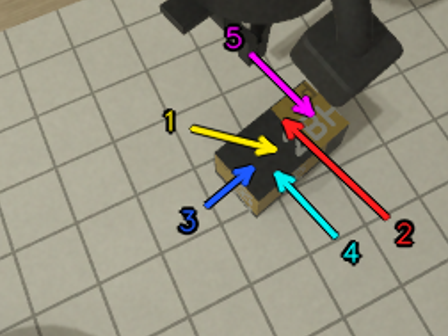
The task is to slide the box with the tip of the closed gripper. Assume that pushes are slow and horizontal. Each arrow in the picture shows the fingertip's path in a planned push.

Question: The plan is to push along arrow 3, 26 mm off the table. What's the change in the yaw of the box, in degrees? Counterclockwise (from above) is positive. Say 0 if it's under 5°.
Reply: 0
